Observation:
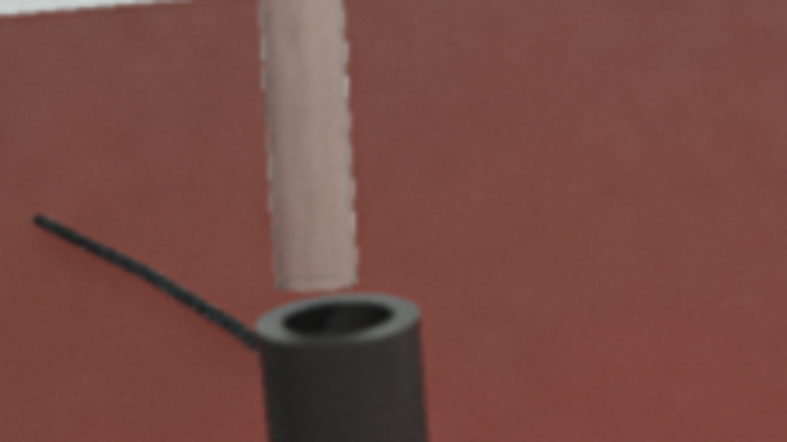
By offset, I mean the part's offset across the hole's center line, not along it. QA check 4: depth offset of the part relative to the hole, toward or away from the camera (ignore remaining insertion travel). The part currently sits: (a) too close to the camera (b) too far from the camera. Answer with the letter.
b
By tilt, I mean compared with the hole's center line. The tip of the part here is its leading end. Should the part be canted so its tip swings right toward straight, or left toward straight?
Right
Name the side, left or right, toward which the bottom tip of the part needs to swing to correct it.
right
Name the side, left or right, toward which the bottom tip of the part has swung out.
left
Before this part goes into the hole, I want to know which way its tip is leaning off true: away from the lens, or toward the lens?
Toward the lens
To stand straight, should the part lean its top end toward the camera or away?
toward
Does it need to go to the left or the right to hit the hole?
right
